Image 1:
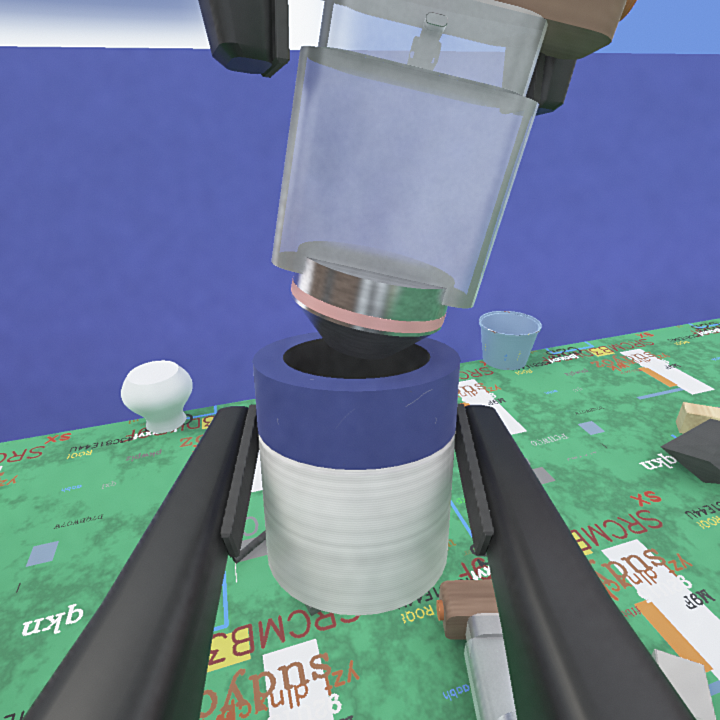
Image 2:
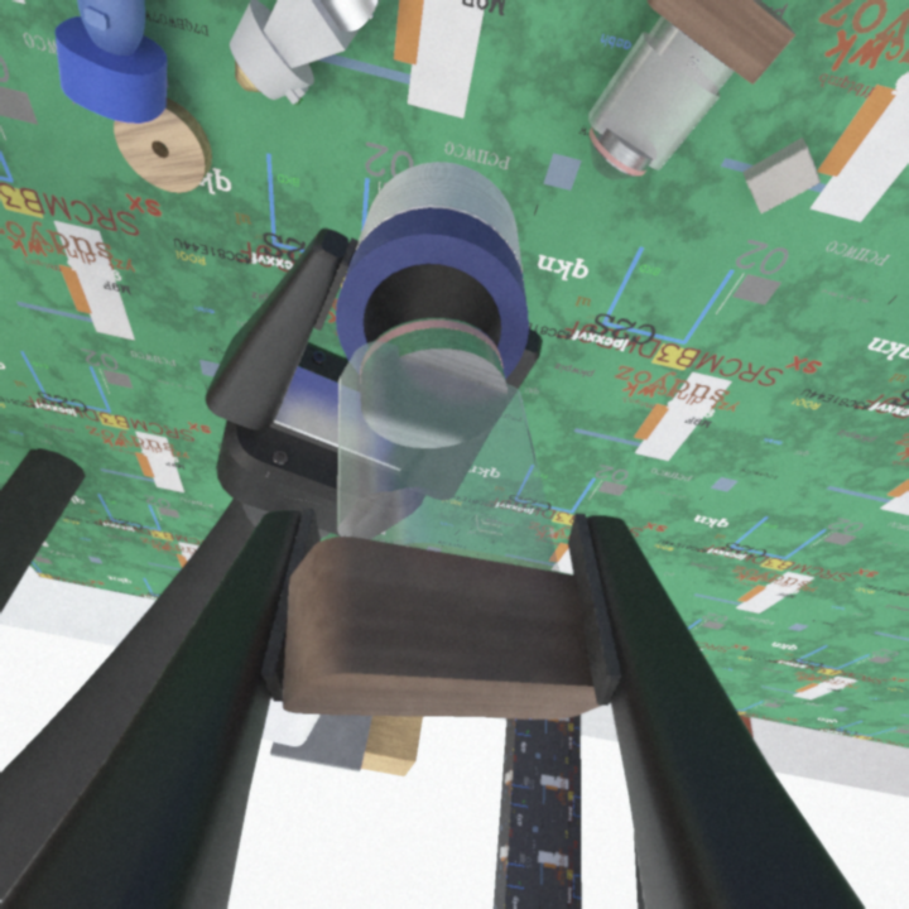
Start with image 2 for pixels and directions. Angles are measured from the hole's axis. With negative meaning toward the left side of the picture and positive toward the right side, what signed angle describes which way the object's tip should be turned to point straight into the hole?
+9°
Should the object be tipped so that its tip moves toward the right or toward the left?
Its tip should move toward the right.
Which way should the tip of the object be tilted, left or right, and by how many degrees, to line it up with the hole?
Right, 9 degrees
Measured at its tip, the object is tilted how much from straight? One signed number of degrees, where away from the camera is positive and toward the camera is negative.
-10°
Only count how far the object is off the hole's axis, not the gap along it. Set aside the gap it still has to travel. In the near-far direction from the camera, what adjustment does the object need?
Move it nearer the camera.
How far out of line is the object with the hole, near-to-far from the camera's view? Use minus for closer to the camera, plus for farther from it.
+2.5 mm
